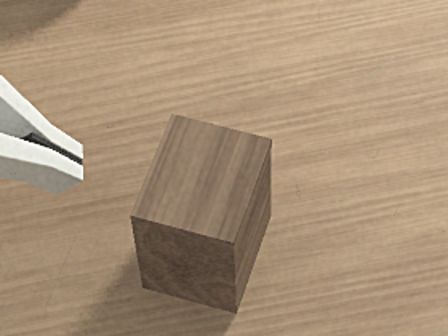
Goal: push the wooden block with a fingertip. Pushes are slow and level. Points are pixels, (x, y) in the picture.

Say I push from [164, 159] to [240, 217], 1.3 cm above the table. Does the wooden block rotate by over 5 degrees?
Yes.
